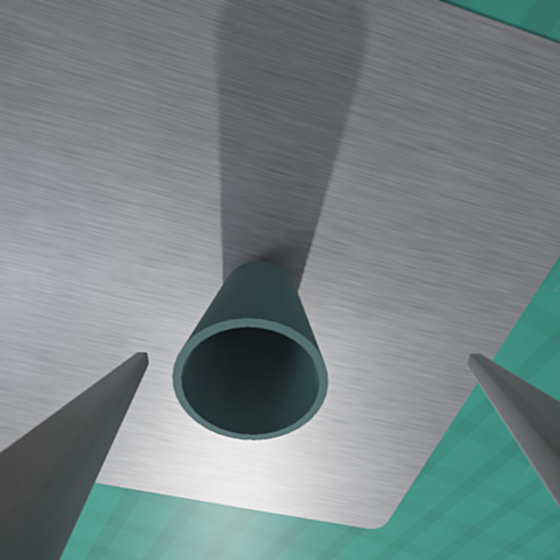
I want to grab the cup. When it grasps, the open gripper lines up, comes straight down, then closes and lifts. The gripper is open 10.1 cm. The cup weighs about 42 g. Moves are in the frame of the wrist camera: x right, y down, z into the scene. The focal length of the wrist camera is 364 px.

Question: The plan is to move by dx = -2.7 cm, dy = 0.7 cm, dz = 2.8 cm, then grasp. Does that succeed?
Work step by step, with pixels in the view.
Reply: Open fingertips: (105, 361) and (363, 362)
Their height above the table: 7.3 cm
Way in: clear.
The fingers overlap it by 0.3 cm from their tips.
Width at the pads: 5.8 cm
Once gripped, the pads press on it about 5° from head-on.
Weight: about 42 g
Center of mass: (256, 329), 0.9 cm horizontally from the middle of where it's gripped
The pads can hold that.
Answer: Yes

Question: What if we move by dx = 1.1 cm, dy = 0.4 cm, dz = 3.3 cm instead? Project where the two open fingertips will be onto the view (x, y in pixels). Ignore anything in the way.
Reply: (205, 349) and (452, 351)

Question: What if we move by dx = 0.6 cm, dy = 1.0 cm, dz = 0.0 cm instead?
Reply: (166, 388) and (486, 389)

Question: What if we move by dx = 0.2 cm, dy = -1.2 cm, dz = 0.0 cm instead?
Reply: (154, 320) and (474, 322)

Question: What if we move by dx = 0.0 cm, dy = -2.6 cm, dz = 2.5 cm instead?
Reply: (171, 275) and (435, 277)

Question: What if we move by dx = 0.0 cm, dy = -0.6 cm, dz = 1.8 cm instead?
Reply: (166, 330) and (442, 331)

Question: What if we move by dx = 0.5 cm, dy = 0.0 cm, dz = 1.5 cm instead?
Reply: (177, 348) and (460, 350)
